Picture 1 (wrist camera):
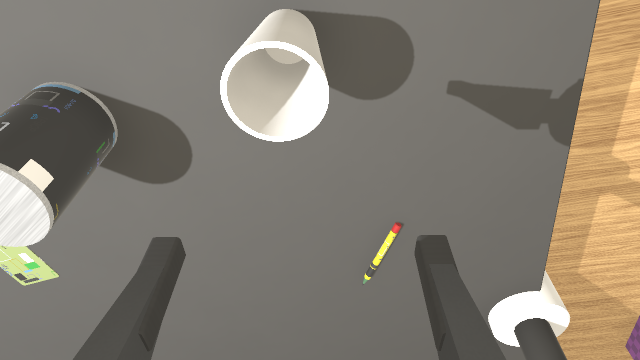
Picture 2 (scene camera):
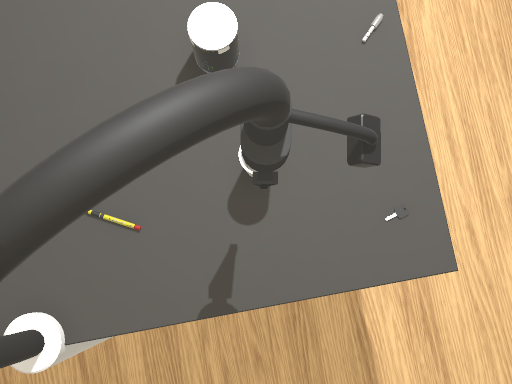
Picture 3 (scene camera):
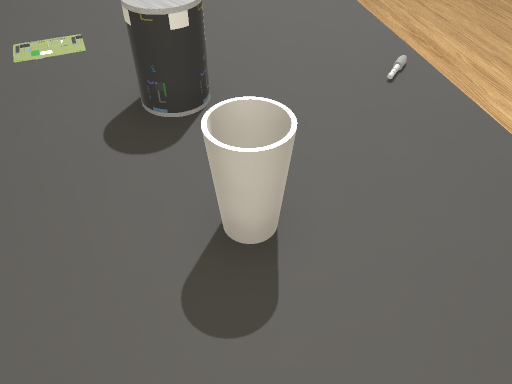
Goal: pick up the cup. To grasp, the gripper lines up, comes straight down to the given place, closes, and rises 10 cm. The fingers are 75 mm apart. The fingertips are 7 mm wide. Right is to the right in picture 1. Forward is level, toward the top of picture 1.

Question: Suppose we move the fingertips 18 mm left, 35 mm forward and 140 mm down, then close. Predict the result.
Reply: The fingers miss it, and close on air.

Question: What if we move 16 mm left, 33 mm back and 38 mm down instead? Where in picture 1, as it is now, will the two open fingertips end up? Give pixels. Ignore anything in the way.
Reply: (186, 234) and (353, 233)

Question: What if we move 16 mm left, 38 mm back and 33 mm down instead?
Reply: (186, 250) and (354, 248)

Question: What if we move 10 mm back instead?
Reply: (189, 266) and (411, 264)

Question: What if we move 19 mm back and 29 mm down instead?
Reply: (213, 225) and (395, 224)

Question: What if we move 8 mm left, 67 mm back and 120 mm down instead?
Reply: (243, 182) and (357, 181)

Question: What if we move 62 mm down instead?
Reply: (222, 144) and (390, 141)
